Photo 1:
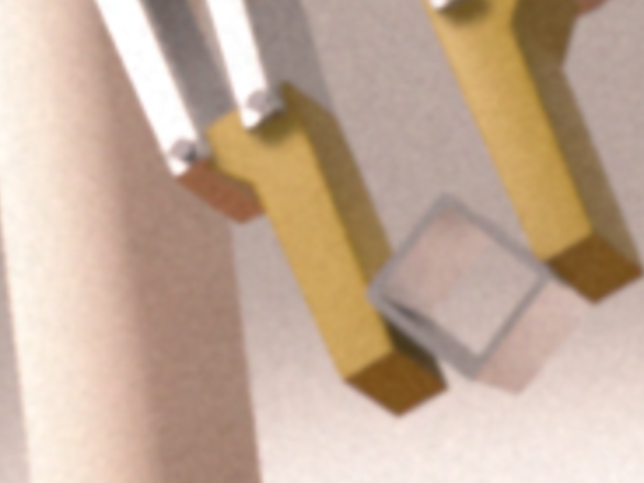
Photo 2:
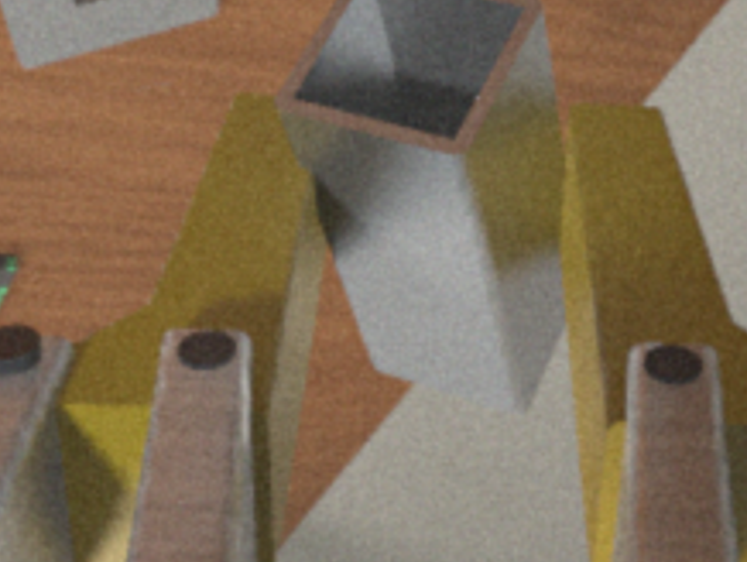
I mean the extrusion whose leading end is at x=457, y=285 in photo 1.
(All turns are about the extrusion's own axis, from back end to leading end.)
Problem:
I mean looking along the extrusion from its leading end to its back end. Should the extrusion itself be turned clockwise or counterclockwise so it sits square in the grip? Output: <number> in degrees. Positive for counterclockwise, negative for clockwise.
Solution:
-23
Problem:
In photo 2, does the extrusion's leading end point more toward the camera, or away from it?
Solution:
Away
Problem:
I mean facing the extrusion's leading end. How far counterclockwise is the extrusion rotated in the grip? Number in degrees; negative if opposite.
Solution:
23
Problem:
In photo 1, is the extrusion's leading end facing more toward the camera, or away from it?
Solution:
Toward
